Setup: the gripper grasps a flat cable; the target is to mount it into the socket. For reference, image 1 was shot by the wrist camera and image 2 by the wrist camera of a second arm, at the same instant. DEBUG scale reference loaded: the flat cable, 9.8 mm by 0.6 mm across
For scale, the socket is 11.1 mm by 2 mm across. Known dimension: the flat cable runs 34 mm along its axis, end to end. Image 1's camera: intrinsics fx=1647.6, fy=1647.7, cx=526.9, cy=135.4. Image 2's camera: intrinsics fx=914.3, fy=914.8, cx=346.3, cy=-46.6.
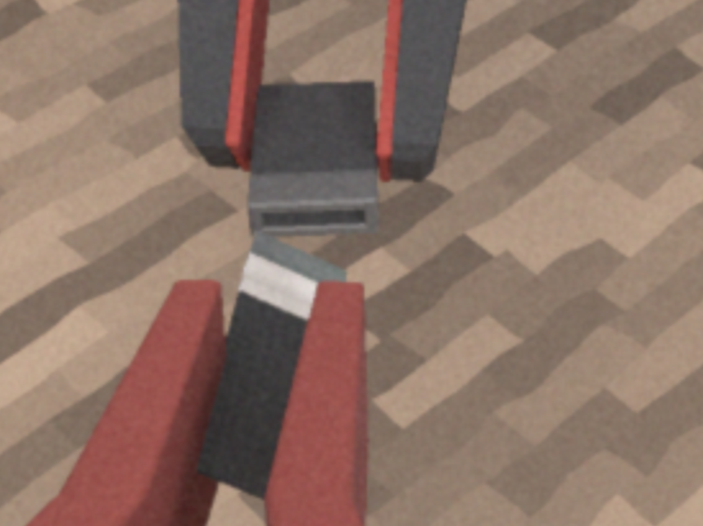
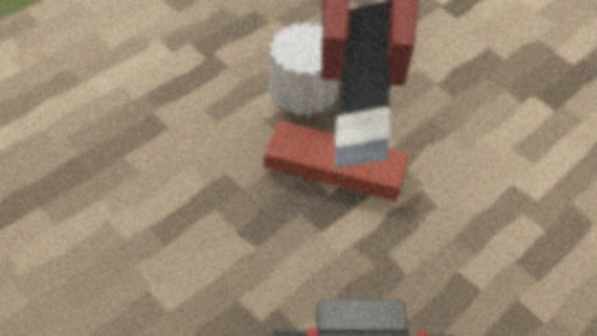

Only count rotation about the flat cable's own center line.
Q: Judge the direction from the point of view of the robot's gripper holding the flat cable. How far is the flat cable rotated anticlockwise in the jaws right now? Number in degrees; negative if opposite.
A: -29
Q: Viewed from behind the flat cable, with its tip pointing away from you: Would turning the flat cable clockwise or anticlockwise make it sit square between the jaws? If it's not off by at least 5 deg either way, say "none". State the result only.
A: anticlockwise
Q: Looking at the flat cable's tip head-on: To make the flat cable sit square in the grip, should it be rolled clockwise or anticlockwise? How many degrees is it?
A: clockwise, 29 deg
